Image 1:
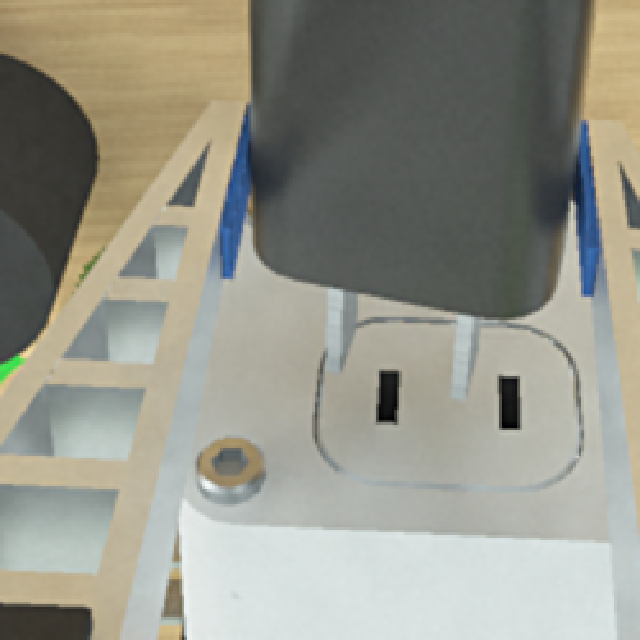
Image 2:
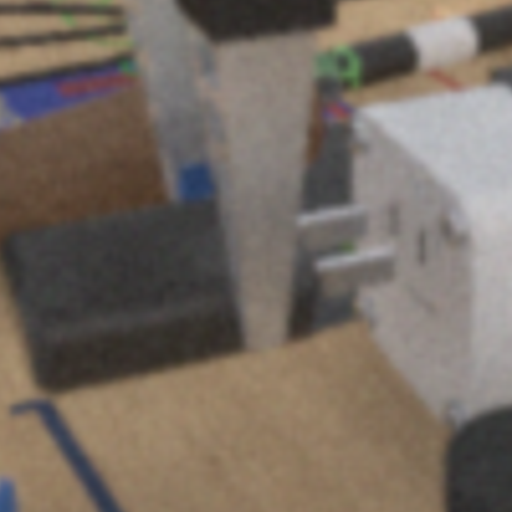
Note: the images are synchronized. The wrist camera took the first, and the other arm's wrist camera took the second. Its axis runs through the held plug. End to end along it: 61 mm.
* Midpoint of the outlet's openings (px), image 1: [449, 399]
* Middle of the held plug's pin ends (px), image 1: [402, 364]
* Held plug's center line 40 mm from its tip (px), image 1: [421, 44]
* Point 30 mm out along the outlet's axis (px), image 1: [466, 180]
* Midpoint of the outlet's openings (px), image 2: [408, 234]
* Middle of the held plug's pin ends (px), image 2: [380, 242]
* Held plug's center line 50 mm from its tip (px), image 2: [84, 302]
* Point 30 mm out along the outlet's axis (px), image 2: [244, 268]
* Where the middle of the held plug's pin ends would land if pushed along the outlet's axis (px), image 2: [419, 234]
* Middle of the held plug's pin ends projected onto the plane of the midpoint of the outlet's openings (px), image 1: [399, 413]
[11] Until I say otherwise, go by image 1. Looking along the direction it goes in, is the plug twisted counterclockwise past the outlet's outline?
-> No.
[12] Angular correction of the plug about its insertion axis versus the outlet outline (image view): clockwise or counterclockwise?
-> counterclockwise
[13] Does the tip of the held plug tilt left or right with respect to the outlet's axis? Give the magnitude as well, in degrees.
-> 0°
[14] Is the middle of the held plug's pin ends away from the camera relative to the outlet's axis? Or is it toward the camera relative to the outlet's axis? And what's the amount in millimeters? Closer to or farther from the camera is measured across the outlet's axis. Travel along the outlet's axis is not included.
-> Toward, 2.3 mm
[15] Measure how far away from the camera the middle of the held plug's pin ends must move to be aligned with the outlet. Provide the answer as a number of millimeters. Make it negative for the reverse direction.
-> 2.3
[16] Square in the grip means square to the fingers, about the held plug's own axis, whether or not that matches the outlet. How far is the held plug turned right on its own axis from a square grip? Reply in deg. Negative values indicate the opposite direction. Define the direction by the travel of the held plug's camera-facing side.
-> -11
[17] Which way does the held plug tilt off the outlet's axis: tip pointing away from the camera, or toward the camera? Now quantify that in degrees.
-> 0°
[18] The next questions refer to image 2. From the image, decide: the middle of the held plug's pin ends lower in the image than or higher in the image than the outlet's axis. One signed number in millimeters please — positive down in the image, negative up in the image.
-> 0.4
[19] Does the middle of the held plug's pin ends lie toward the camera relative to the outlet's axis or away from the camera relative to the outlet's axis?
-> Toward
